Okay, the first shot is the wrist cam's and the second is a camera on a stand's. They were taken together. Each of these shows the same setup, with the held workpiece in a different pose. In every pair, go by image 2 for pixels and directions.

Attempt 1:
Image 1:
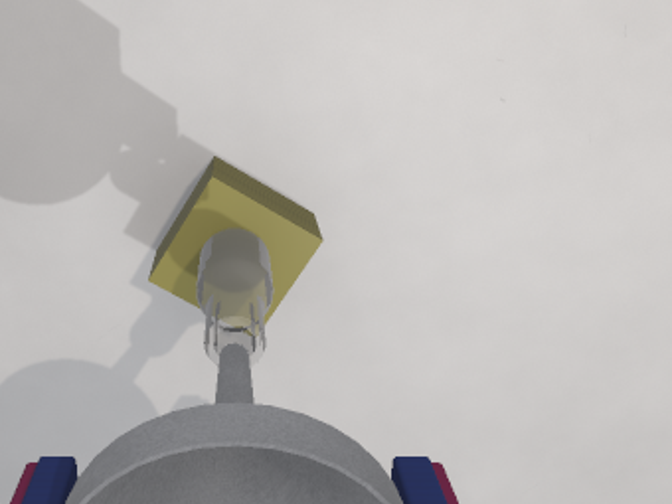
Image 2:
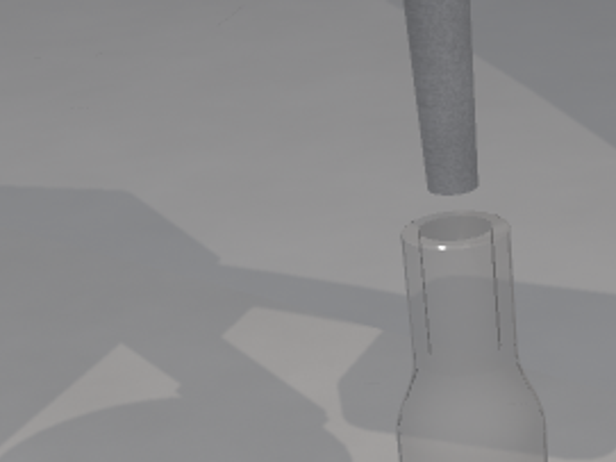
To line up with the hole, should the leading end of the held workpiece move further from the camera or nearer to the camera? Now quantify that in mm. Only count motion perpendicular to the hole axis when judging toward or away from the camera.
Nearer, 0.1 mm
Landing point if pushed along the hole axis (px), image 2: (456, 227)

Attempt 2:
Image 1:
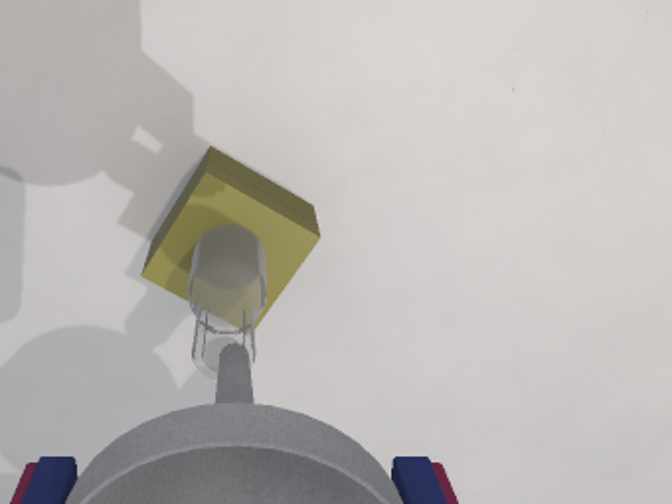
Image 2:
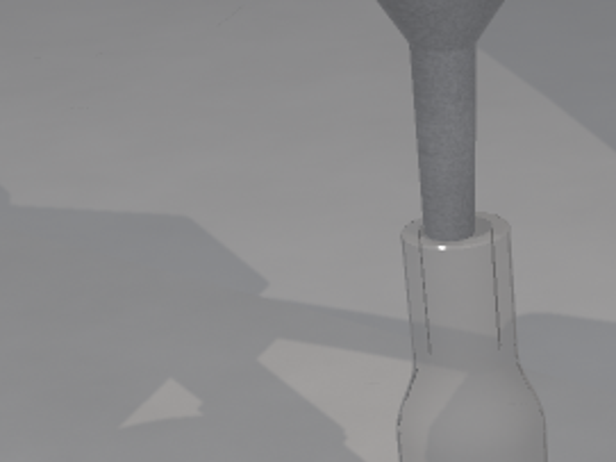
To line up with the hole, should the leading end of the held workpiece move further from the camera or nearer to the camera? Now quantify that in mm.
Further, 2.8 mm
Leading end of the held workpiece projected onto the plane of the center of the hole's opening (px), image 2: (449, 234)

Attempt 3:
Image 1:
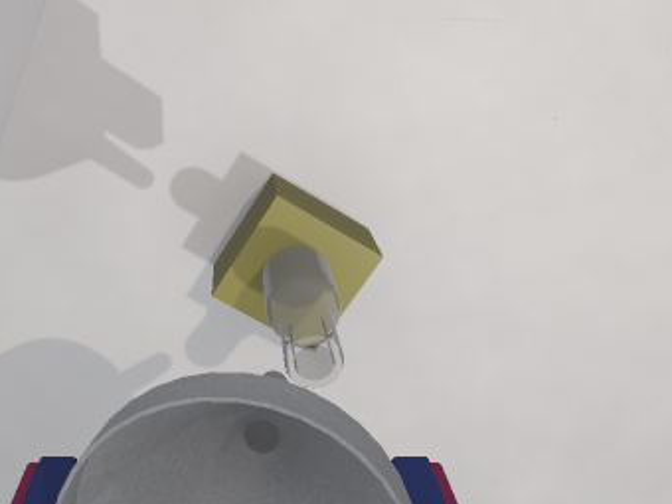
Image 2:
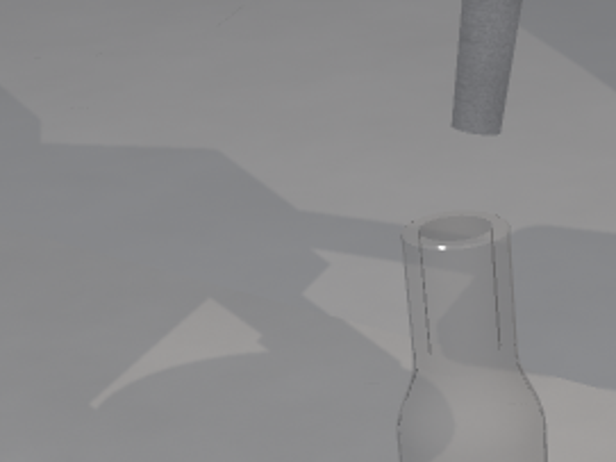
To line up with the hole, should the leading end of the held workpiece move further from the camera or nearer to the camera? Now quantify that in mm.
Nearer, 11.6 mm
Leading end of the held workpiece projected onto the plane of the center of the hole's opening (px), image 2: (481, 202)
